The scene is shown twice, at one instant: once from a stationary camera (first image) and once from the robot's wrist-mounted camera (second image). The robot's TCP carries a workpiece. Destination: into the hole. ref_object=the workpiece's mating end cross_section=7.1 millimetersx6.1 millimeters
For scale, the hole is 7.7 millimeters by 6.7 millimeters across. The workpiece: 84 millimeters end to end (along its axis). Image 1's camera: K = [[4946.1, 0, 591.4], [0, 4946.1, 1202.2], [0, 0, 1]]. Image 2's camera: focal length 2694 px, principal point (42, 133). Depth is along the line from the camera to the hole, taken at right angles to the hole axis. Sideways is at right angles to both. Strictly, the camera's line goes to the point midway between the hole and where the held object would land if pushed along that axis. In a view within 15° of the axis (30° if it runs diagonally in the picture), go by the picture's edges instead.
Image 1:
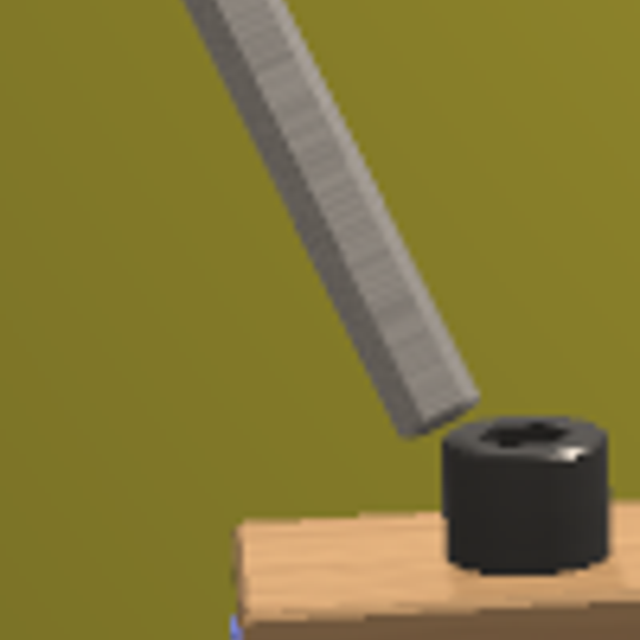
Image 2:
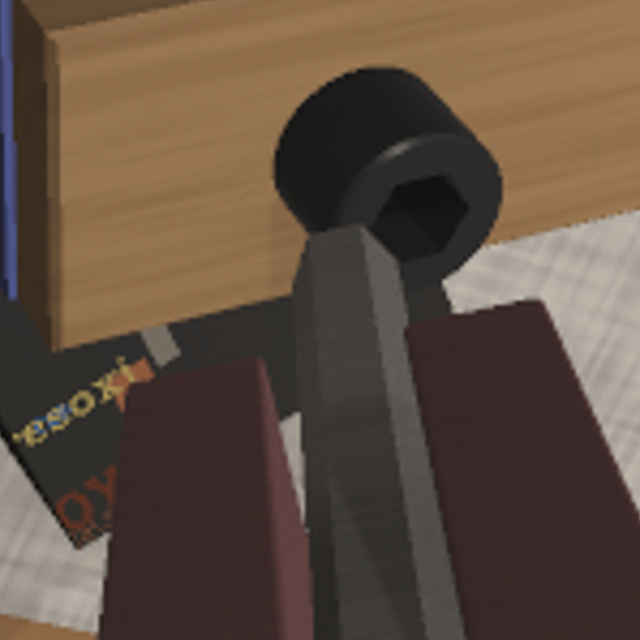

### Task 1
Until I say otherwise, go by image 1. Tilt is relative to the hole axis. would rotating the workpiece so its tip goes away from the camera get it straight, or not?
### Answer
yes
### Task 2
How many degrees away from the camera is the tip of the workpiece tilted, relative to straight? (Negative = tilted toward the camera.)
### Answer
-21°
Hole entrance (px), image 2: (419, 219)
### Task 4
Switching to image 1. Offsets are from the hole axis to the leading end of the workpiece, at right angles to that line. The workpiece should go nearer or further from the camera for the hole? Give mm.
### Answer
Further, 1.8 mm.
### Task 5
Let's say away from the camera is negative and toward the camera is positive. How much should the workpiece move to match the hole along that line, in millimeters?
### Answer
-1.8 mm
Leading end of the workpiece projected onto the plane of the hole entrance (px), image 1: (443, 444)
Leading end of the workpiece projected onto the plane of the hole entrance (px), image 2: (332, 256)
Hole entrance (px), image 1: (523, 435)
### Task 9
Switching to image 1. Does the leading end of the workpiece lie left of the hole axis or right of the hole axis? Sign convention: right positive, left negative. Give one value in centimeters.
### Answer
-0.63
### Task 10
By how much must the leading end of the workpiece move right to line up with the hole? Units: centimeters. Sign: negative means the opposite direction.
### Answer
0.63
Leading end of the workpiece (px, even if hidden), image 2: (344, 270)
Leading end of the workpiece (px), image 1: (442, 422)
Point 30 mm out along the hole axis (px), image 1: (509, 45)
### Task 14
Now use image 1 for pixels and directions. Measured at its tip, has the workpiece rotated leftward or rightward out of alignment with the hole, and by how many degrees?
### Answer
Rightward, 24°
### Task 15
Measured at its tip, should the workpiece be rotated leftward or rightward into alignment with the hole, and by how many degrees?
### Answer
Leftward, 24°
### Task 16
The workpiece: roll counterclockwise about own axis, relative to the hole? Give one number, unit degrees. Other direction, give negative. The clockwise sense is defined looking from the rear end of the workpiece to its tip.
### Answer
10
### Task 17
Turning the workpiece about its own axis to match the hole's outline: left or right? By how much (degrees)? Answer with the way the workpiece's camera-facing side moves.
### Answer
Left, 10°
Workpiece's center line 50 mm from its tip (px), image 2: (379, 547)
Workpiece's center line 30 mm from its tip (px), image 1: (268, 71)
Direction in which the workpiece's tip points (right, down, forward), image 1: [0.45, 0.89, 0.04]
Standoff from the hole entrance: 0.17 cm
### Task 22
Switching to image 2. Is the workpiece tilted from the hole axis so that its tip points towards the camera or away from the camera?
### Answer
Away
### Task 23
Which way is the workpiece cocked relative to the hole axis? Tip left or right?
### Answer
Right
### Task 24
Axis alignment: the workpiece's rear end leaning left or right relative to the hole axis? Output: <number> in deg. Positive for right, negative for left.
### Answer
-7
